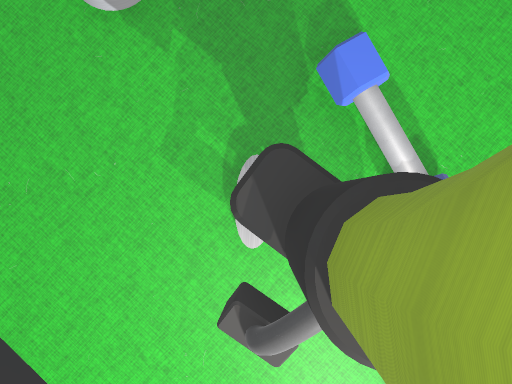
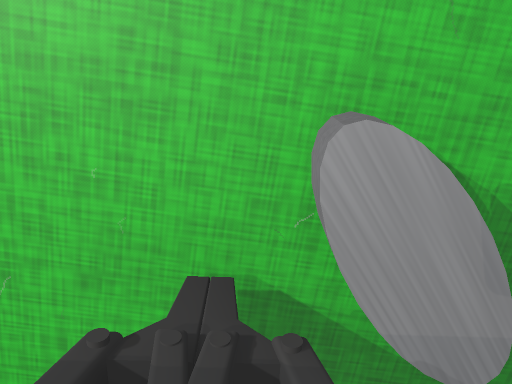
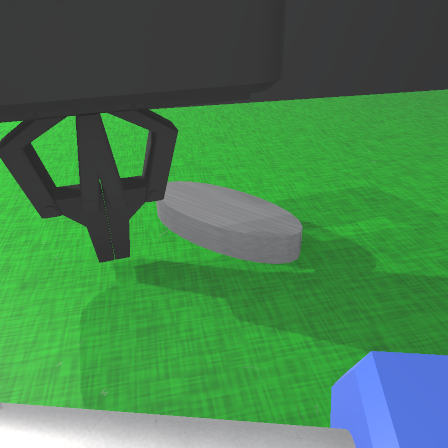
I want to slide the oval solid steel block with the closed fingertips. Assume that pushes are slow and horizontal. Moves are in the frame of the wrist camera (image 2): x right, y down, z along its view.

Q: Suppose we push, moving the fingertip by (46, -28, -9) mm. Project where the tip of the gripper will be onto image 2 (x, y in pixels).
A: (378, 201)

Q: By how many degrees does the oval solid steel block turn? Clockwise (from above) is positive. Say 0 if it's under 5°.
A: 33
